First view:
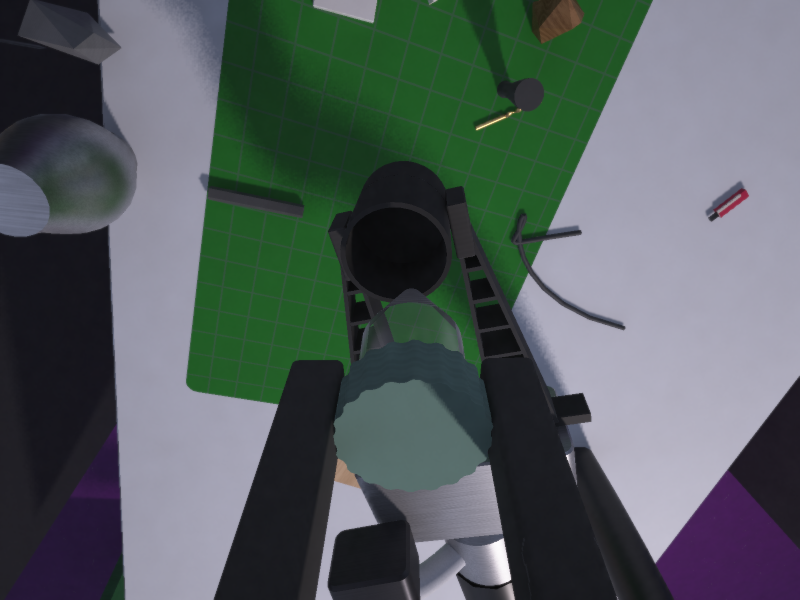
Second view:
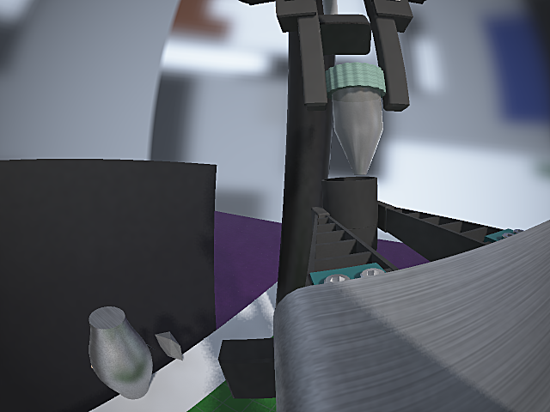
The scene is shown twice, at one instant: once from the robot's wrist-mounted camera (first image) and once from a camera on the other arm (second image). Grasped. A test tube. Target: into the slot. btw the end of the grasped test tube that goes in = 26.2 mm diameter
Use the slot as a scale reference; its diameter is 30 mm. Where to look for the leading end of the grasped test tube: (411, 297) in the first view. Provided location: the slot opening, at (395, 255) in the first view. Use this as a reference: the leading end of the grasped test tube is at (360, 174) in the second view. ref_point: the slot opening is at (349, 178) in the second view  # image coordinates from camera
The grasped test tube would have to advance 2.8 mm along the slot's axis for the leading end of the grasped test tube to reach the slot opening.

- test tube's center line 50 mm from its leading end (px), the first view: (412, 421)
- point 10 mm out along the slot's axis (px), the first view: (393, 271)
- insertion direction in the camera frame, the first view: [0.04, -0.53, 0.85]
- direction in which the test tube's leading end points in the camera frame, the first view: [-0.01, -0.53, 0.85]
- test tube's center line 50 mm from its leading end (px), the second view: (354, 83)
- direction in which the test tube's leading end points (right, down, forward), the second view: [0.04, 0.98, 0.18]
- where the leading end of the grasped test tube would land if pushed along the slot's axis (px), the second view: (360, 179)
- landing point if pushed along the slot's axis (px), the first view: (411, 292)
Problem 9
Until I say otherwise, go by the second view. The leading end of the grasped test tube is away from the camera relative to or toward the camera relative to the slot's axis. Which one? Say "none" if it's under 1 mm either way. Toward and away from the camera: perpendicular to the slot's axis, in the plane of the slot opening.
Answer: toward
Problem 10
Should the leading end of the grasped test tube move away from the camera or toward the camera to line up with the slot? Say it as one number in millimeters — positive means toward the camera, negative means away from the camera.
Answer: -11.9
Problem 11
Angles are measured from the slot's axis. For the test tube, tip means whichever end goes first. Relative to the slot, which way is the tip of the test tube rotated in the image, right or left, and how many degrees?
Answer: Left, 3 degrees
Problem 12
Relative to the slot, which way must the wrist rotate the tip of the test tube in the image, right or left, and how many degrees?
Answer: Right, 3 degrees
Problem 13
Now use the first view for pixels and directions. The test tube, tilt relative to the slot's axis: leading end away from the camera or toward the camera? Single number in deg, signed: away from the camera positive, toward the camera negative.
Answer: 0
